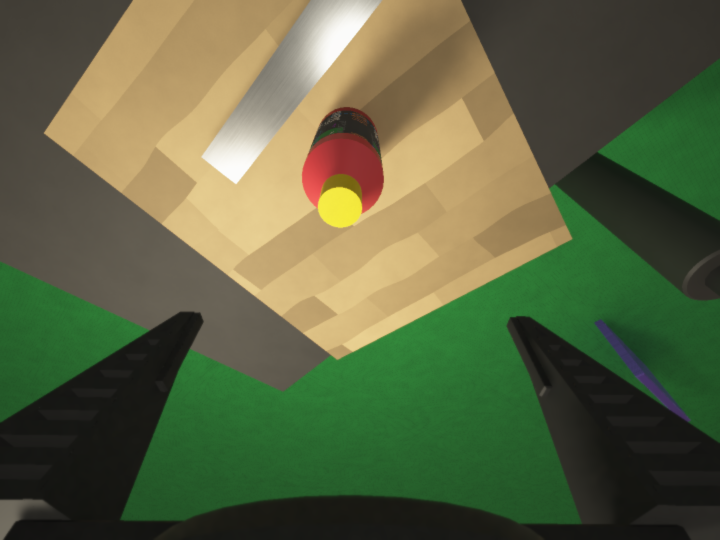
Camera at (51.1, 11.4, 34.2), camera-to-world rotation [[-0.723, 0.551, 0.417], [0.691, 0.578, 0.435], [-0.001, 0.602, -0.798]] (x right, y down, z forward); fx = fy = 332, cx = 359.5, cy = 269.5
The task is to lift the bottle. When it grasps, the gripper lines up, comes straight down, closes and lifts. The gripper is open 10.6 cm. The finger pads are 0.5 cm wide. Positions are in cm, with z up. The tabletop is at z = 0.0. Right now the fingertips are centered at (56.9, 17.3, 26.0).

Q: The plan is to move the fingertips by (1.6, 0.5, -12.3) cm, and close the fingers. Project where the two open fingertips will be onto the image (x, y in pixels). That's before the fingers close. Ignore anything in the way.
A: (266, 200) and (425, 203)

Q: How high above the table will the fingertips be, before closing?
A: 13.7 cm

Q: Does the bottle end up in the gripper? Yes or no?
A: Yes

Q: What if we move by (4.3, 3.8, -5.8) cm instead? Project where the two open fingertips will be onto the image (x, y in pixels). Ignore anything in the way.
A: (260, 314) and (439, 317)

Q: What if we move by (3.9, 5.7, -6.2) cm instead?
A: (290, 323) and (461, 325)

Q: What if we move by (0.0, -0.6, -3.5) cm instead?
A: (221, 249) and (471, 253)

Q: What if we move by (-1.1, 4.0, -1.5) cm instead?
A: (314, 327) and (564, 331)
